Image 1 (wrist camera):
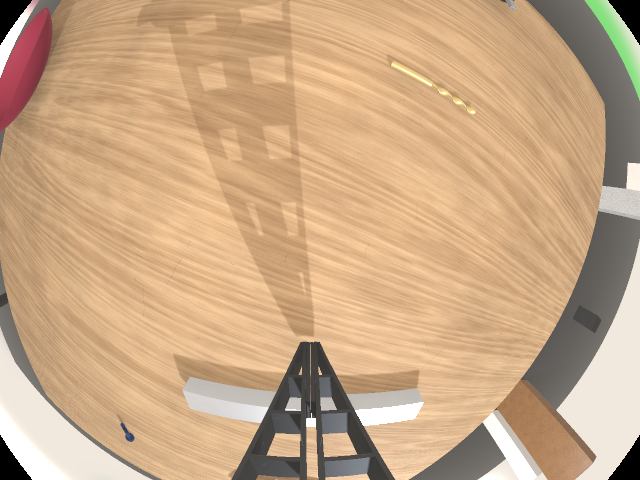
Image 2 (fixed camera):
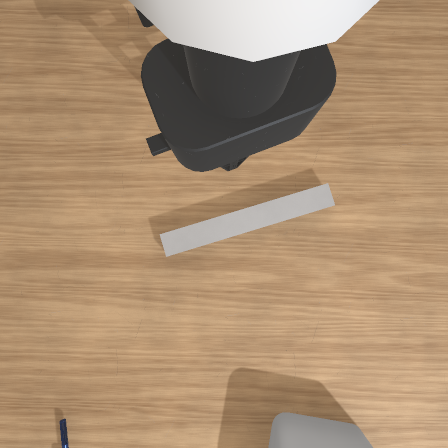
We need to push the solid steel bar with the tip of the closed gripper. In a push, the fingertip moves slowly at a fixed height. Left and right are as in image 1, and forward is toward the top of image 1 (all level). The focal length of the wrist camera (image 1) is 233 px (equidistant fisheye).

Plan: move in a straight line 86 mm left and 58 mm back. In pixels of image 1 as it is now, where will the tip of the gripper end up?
(200, 399)

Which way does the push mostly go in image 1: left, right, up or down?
left

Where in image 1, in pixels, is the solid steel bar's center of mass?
(303, 410)

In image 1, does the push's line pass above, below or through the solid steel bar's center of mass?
Above it

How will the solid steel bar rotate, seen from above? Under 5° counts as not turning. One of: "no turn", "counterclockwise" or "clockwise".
counterclockwise
